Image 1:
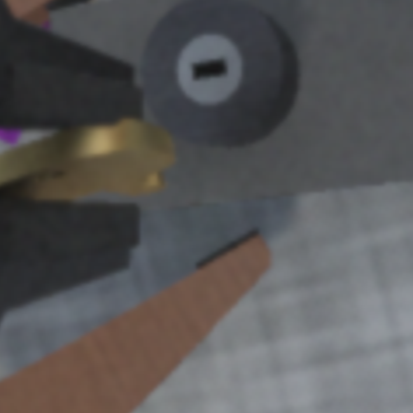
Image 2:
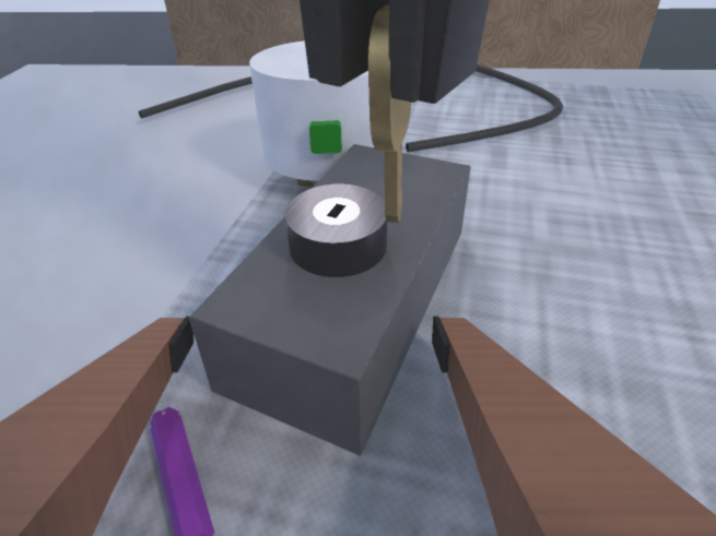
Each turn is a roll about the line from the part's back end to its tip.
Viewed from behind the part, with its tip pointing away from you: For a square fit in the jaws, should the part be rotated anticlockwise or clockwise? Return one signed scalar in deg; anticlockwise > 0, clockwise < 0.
-18
